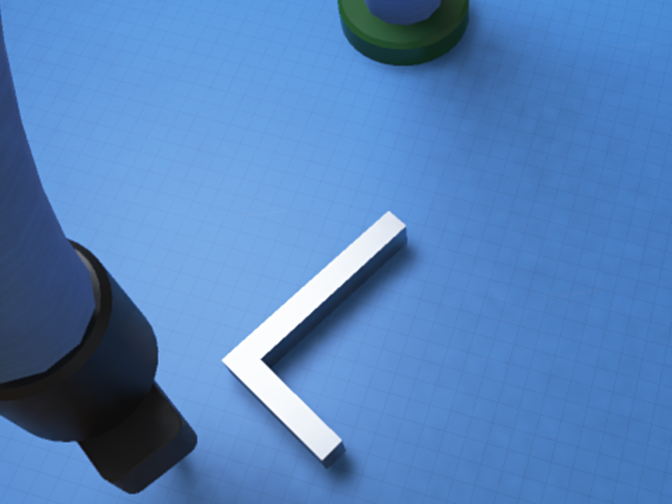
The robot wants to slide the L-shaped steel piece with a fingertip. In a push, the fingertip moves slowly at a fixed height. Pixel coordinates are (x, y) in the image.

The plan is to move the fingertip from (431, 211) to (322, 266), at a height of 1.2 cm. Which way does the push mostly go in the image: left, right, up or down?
left

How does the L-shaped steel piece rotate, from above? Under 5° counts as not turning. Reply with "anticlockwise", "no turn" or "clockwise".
anticlockwise
